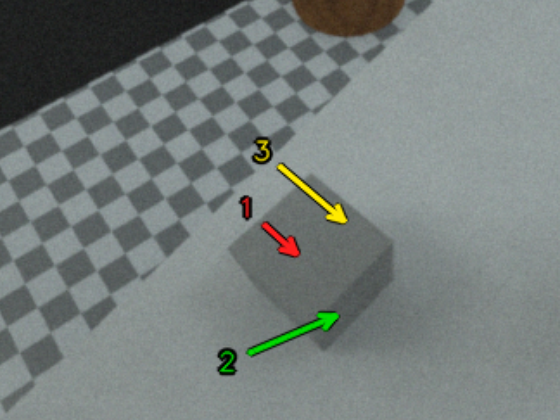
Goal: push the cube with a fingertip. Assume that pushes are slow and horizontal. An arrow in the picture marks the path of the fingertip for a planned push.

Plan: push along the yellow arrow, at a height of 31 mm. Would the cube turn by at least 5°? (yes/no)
yes
